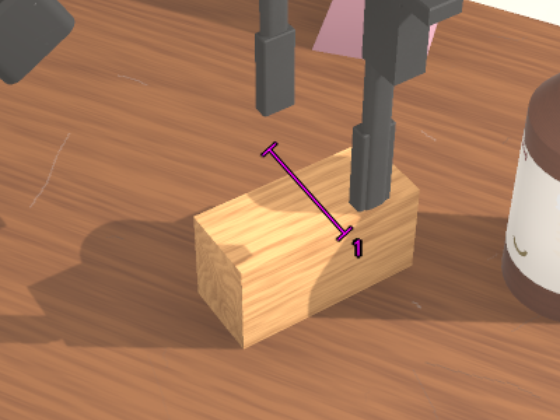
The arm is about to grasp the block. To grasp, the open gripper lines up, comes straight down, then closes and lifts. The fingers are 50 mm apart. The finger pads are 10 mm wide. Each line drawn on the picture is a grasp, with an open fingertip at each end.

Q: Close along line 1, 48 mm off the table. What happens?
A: The fingers miss it, and close on air.
